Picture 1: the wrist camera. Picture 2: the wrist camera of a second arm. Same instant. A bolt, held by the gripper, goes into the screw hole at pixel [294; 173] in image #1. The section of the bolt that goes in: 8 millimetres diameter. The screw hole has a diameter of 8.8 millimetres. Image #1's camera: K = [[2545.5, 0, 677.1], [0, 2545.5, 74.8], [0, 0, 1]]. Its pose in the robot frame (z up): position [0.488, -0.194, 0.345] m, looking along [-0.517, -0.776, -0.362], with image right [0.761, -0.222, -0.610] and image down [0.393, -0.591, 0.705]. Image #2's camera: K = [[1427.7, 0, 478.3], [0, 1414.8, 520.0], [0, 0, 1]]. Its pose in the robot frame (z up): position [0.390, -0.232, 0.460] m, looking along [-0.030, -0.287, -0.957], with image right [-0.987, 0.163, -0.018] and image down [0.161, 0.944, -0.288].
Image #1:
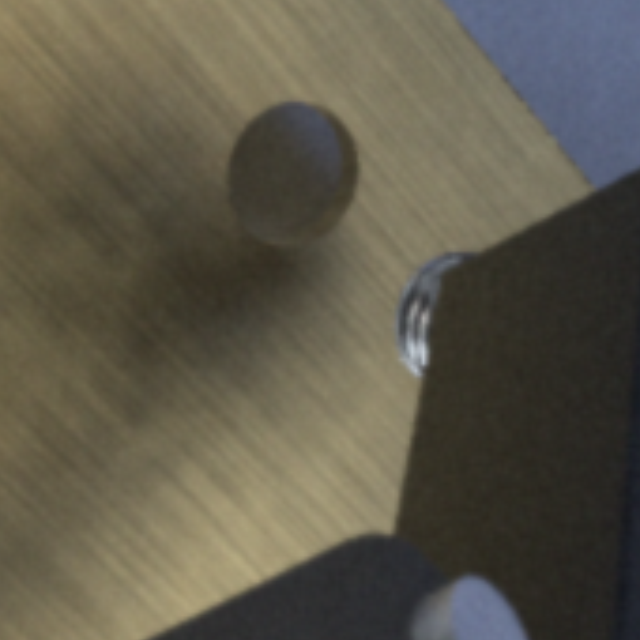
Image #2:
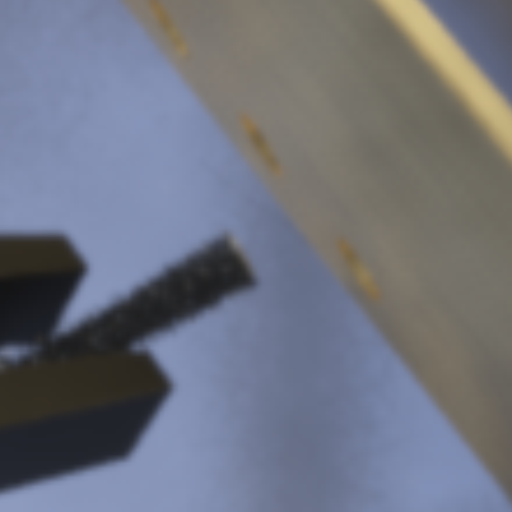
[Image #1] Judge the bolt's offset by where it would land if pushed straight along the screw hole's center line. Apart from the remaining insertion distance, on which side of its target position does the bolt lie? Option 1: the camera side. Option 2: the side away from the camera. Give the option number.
2
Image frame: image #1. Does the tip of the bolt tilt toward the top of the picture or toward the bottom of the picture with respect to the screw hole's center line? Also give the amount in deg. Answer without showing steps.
2° up
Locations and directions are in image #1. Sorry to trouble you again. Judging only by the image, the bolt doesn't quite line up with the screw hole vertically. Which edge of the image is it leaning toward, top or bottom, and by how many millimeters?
Bottom, 5.5 mm
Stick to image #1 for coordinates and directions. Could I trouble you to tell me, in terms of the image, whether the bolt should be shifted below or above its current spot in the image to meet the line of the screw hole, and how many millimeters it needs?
Above, 5.5 mm
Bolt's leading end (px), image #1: (447, 316)
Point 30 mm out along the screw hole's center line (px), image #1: (567, 244)
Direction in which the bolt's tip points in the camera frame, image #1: [-0.59, -0.13, 0.79]
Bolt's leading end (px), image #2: (243, 257)
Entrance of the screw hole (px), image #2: (358, 270)
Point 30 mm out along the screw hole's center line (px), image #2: (142, 410)
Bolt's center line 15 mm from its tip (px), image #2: (130, 321)
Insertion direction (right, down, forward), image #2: [0.81, -0.57, 0.16]
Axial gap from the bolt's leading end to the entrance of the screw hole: 10.3 mm
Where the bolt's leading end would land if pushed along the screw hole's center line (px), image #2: (316, 211)
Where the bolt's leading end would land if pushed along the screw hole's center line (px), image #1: (362, 288)
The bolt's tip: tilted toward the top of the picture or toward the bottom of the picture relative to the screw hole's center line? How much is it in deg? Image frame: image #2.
3° down
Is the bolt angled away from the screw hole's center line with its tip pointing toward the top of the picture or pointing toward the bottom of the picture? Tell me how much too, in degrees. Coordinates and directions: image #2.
3° down
